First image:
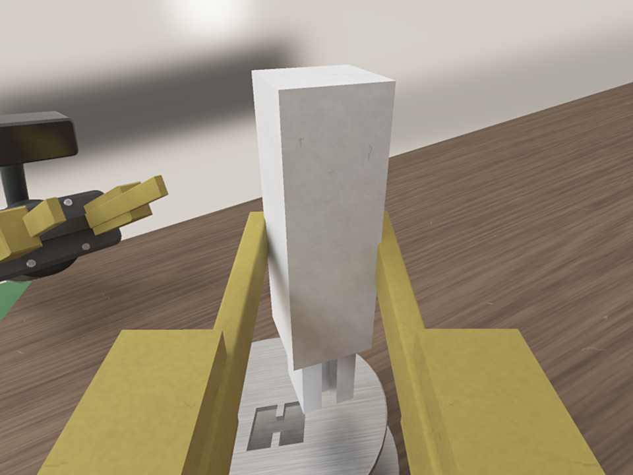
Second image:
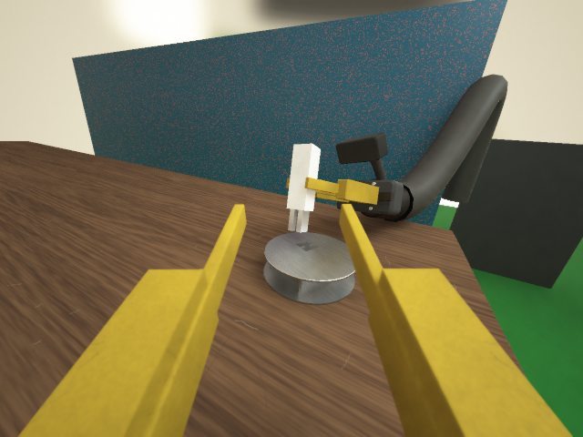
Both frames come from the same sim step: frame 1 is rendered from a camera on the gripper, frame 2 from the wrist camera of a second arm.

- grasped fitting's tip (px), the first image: (319, 386)
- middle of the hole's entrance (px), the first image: (278, 423)
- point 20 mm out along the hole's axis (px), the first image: (261, 372)
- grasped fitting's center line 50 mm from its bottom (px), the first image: (319, 251)
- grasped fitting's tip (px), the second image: (297, 231)
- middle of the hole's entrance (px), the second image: (307, 245)
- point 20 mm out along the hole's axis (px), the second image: (309, 228)
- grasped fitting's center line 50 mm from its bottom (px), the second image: (303, 184)
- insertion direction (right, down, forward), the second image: [-0.08, 0.93, 0.36]
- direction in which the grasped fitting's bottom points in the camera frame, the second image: [-0.11, 0.99, 0.06]
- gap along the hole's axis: 10.6 mm
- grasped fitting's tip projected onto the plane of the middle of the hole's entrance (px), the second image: (296, 239)
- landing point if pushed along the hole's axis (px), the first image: (327, 413)

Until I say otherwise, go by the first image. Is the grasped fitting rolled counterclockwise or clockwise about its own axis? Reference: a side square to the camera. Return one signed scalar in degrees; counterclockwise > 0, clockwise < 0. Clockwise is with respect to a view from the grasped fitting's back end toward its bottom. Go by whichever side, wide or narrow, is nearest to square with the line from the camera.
20

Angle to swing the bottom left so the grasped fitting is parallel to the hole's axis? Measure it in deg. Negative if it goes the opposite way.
-9

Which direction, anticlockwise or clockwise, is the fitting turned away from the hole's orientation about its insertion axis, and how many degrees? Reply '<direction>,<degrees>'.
anticlockwise,20

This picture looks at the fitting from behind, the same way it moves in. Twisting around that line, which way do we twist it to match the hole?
Clockwise.

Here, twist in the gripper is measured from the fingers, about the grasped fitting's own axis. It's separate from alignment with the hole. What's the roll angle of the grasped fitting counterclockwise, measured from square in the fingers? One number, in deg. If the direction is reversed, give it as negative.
20

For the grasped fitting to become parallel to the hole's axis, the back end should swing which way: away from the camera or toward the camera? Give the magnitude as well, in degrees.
away, 15°

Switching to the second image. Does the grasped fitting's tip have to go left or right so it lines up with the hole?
right

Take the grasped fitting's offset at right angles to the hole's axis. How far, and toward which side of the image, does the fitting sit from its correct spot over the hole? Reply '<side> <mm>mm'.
left 11.6mm
